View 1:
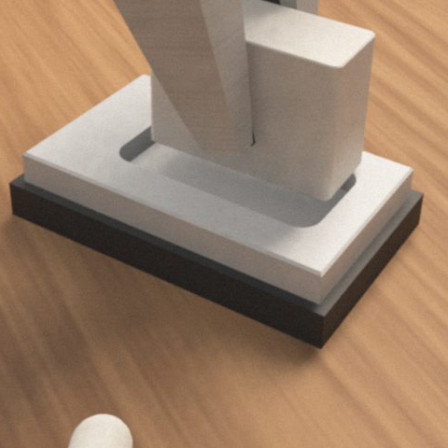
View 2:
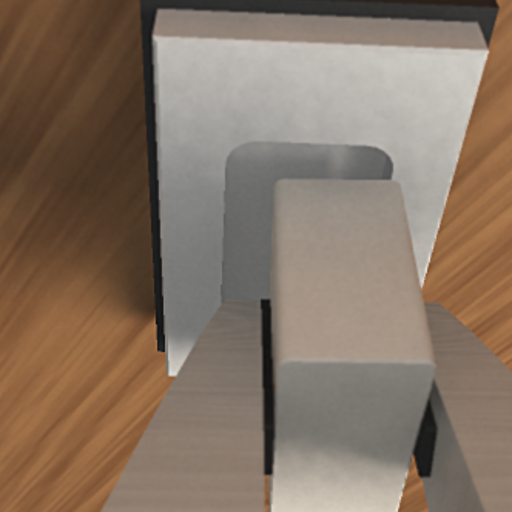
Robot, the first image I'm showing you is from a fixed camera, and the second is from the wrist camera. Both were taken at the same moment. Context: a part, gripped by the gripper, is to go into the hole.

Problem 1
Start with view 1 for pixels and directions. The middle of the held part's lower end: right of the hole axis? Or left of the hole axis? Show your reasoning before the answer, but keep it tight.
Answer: Leading end at x=255, y=150, hole at x=237, y=165
Gap along the axis ≈ 1.7 mm
Pushed straight in, it lands at x=255, y=157
Its miss has a component of 18.2 px right
Scale that way ≈ 4.84 px/mm
Offset = 18.2 / 4.84 = 3.8 mm
Answer: right
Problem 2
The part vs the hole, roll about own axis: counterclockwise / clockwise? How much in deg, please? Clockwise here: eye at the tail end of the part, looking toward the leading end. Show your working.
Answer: Across its leading end, its midline runs from x=171, y=122 to x=346, y=181
Matched to the hole, that would run from x=173, y=120 to x=344, y=183
So it's rolled about 2° counterclockwise
Answer: counterclockwise, 2°
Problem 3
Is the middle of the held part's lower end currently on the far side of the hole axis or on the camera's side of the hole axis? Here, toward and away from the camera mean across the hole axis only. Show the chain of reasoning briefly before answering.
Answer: View 1: leading end at x=255, y=150, hole at x=237, y=165
View 2: leading end at x=326, y=279, hole at x=297, y=263
Let g be the gap along the axis, d the offset away from view 1's camera, and s the offset to the right in view 1
s ≈ 3.8 mm
In view 1 it looks 3.1 mm out along the axis: 0.83 g + 0.56 d - 0.01 s = 3.1
In view 2 it looks 4.3 mm across the axis (right is positive): 0.91 d + 0.41 s = 4.3
Solving: g = 1.7 mm, d = 3.0 mm
Answer: far side
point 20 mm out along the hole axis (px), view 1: x=240, y=80
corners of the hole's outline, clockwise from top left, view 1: x=110, y=154, x=175, y=107, x=363, y=175, x=310, y=233
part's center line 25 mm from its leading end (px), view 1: x=260, y=43
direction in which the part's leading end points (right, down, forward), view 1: [-0.07, 0.85, 0.53]
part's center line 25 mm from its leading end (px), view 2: x=339, y=426
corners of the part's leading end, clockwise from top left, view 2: x=273, y=177, x=402, y=178, x=369, y=362, x=266, y=360
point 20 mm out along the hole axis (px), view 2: x=303, y=373
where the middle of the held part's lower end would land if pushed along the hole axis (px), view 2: x=326, y=271
